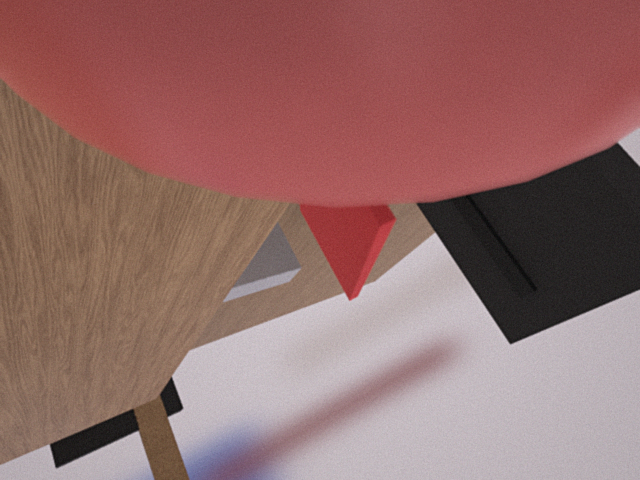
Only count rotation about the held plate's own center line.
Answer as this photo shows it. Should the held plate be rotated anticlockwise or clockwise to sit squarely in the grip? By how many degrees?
Clockwise, 29°
